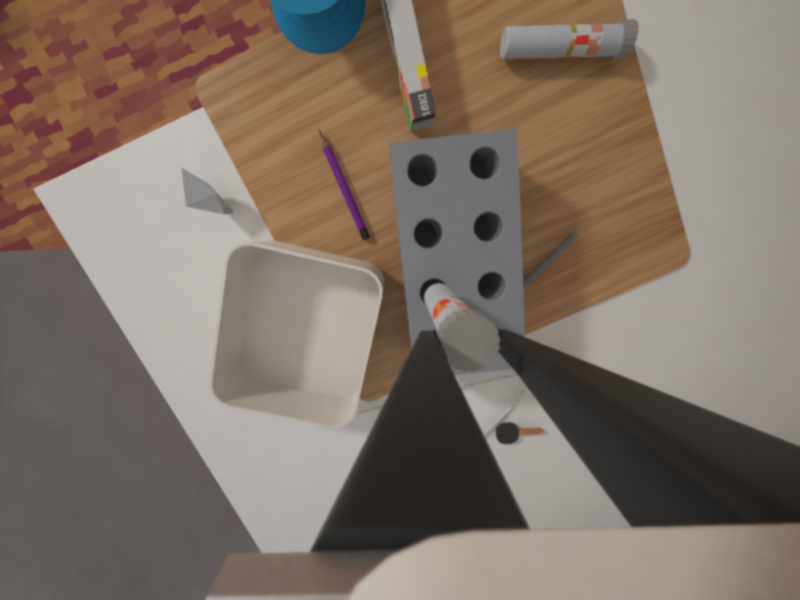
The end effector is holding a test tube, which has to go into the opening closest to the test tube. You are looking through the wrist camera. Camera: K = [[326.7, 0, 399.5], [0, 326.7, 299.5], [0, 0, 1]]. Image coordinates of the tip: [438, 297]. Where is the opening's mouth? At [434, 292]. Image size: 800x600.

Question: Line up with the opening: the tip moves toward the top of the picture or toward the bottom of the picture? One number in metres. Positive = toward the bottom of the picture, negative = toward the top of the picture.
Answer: -0.001
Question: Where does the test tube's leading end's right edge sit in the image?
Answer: [451, 297]
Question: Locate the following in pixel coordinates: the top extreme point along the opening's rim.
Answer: [434, 278]
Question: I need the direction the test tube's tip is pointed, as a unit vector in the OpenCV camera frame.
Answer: [-0.02, -0.20, 0.98]
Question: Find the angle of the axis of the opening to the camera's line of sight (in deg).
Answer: 12 degrees
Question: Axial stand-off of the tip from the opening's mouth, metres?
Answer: Can't tell exactly when looking along the axis: roughly 0.000 to 0.021 m. A side view would help.
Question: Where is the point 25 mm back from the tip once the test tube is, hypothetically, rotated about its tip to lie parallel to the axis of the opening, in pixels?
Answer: [443, 304]
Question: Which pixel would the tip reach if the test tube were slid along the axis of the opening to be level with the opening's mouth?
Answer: [436, 294]
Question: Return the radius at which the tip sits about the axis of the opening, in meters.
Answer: 0.002 m
